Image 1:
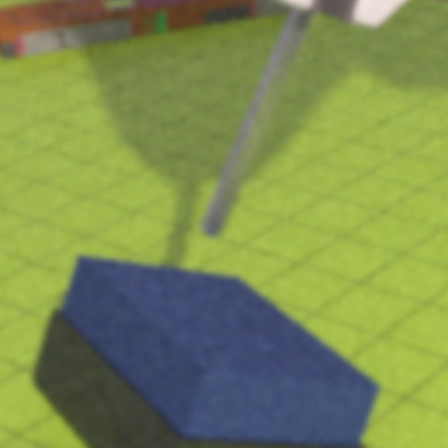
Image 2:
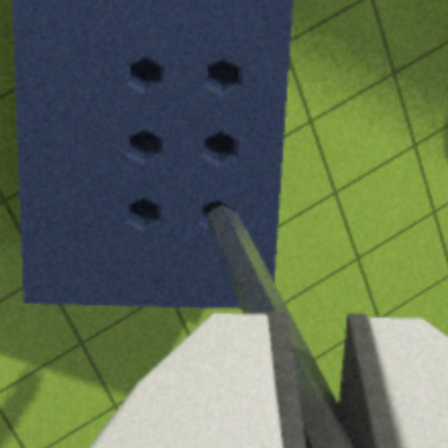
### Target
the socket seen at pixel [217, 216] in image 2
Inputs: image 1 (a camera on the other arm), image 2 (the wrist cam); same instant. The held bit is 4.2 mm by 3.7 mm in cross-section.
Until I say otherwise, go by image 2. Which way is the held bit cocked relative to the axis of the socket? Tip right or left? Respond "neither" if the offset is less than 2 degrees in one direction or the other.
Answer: Left
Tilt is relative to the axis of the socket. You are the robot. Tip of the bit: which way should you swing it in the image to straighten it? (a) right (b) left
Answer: a
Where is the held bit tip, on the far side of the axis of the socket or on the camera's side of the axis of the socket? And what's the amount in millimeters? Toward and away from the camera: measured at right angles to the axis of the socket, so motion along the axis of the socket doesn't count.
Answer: 10.6 mm to the camera's side
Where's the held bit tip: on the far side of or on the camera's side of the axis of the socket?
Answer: Camera's side
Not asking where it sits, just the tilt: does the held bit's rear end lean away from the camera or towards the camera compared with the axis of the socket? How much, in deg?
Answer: 17 degrees towards
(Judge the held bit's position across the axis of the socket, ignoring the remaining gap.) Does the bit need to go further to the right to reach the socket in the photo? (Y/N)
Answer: N
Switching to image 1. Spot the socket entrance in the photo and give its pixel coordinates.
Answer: (155, 292)
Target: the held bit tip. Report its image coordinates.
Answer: (210, 231)
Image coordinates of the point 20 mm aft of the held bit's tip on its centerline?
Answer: (252, 135)
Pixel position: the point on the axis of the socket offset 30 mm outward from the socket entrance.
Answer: (204, 134)
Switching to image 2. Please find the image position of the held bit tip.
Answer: (222, 220)
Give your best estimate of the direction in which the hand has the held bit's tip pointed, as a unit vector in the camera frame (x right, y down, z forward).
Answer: [-0.07, -0.08, 0.99]
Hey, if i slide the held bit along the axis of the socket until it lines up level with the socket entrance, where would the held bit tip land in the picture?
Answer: (217, 151)
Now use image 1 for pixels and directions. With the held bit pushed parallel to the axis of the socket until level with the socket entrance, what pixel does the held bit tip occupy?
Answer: (184, 315)
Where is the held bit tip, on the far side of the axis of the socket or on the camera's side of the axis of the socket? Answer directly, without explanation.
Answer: Camera's side
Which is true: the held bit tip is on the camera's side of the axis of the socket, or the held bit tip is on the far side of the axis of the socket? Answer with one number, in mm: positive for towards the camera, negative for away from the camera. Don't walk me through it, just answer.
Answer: 8.7
